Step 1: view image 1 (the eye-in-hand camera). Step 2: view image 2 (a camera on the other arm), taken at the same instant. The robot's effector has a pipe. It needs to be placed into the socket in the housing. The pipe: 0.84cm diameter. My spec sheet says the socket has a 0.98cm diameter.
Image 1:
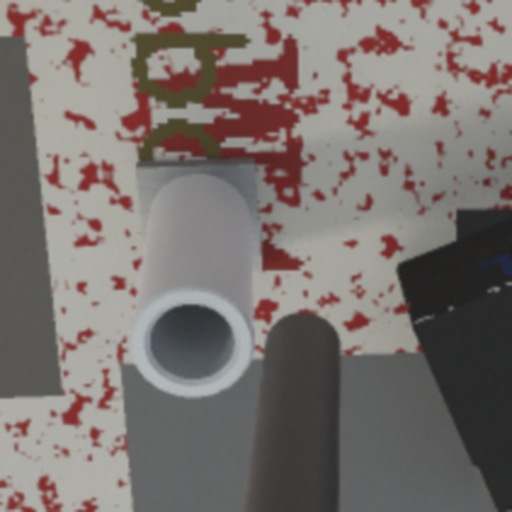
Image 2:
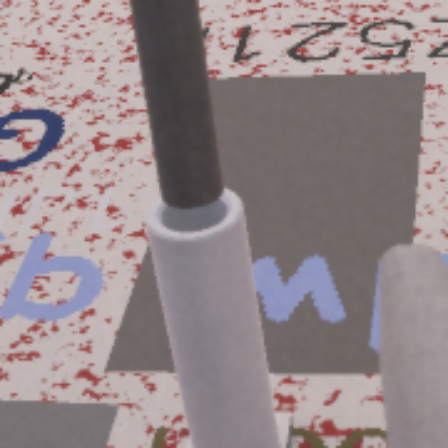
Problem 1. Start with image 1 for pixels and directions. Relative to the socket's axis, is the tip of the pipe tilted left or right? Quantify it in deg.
3.8° right
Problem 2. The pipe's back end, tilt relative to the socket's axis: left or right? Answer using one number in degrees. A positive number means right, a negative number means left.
-3.8
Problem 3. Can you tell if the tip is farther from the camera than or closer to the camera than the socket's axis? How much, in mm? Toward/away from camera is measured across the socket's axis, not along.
4 mm closer
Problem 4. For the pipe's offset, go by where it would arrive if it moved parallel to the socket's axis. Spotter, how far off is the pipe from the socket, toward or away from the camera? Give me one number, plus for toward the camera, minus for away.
+4 mm
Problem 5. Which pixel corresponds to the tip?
[303, 346]
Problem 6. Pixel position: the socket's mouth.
[192, 344]
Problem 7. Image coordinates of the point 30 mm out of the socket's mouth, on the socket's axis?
[185, 455]
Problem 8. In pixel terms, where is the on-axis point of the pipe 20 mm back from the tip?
[297, 422]
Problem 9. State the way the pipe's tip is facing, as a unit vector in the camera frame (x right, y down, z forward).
[-0.17, -0.41, 0.89]
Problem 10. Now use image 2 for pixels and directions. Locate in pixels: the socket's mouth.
[193, 210]
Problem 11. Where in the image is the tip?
[192, 192]
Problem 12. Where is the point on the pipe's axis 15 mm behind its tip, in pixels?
[177, 89]
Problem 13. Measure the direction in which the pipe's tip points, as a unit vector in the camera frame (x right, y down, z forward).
[0.08, 0.89, 0.44]
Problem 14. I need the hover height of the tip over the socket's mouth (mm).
12
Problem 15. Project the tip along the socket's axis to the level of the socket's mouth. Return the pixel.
[204, 262]
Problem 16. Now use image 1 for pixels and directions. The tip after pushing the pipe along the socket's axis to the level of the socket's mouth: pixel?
[299, 310]
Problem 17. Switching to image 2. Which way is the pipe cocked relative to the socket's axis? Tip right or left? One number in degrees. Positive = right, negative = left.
-0.8
